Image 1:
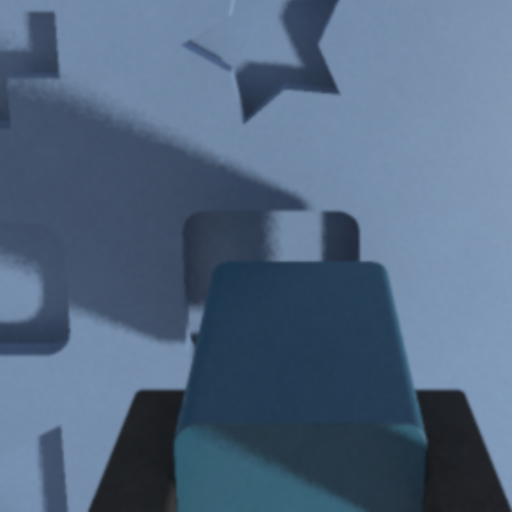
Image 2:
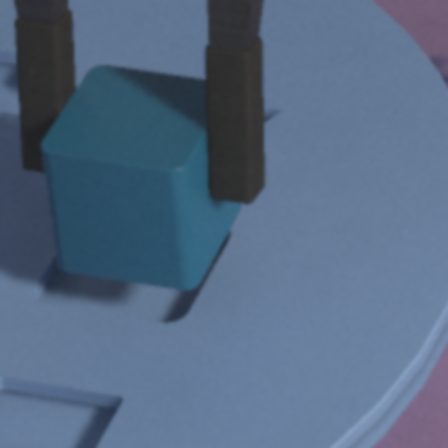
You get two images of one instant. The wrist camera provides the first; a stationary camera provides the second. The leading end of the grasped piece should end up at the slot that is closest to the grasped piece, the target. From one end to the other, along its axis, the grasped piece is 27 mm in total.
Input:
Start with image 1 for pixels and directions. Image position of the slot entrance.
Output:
(271, 291)

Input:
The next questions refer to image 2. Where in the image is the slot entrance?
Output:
(133, 262)

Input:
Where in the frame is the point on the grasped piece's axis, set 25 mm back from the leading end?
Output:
(137, 126)

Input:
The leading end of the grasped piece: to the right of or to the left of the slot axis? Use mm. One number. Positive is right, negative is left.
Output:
3.7

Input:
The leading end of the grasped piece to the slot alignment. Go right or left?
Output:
Left

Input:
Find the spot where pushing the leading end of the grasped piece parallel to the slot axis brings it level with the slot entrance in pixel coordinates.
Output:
(154, 272)

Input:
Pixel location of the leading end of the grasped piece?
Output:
(150, 235)

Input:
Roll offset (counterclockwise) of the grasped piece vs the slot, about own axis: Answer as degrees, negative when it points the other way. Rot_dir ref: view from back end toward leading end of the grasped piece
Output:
0

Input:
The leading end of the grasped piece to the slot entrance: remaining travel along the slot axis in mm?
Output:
8.7 mm

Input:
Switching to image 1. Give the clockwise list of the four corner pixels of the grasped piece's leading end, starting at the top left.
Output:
(211, 260), (389, 260), (384, 414), (215, 414)

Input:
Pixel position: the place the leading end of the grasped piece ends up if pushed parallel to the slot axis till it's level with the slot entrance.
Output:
(300, 300)

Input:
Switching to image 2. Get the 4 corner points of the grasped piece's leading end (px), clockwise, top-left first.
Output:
(108, 180), (245, 202), (194, 293), (52, 270)

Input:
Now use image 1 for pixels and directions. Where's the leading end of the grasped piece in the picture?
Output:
(300, 339)

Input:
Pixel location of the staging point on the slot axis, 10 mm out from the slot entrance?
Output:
(268, 335)

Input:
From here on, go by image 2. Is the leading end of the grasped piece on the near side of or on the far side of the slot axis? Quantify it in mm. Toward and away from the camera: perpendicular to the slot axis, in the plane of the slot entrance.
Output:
Near side, 3.7 mm

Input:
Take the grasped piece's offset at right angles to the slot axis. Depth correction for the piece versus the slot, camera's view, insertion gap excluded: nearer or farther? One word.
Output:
farther
